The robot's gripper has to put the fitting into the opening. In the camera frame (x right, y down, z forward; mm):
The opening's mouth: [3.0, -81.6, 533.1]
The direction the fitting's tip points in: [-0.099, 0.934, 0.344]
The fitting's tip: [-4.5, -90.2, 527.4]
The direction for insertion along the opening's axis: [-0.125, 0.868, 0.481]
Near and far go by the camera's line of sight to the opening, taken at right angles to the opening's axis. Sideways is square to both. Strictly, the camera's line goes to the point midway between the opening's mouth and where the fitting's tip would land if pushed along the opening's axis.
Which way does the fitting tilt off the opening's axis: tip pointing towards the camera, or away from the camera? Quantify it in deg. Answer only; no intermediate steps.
towards, 9°
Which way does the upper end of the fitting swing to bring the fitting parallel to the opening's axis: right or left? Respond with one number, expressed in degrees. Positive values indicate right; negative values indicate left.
2
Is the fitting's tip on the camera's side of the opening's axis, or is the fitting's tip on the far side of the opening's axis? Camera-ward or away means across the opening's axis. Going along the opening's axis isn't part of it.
camera's side
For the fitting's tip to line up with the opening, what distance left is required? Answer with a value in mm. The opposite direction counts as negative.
-8.7
